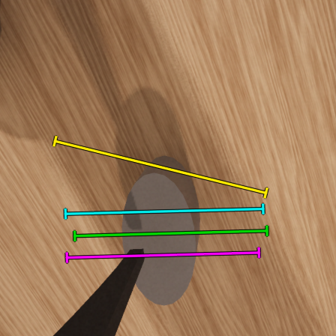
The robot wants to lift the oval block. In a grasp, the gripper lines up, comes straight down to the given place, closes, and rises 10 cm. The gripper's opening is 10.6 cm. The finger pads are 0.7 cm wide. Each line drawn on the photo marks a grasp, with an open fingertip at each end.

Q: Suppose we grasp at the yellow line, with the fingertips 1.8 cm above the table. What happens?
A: It slips out as the fingers close.
